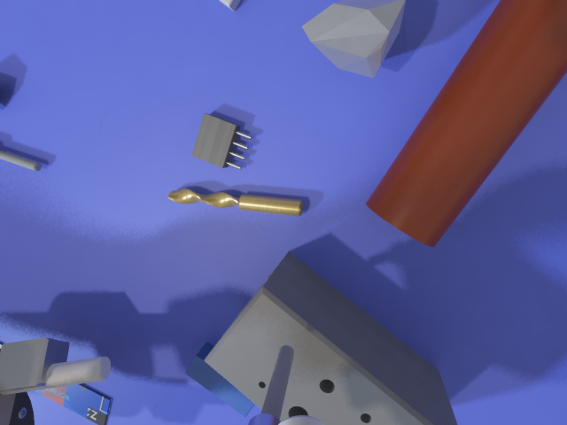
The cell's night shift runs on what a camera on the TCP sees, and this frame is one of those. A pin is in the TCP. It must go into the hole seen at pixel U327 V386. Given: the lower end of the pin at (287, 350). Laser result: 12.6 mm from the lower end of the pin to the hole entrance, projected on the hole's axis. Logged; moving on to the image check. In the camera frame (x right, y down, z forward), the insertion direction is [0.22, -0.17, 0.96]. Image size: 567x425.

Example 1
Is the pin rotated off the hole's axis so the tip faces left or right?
Left

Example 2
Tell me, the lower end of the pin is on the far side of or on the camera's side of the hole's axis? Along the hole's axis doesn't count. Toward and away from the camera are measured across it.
Camera's side

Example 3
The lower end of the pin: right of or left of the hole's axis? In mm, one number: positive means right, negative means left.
-16.2

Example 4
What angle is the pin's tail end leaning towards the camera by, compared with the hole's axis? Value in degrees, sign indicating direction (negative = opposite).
1
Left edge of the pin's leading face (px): (281, 349)
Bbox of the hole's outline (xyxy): [319, 379, 334, 393]
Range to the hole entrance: 14.1 cm
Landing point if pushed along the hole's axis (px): (294, 331)
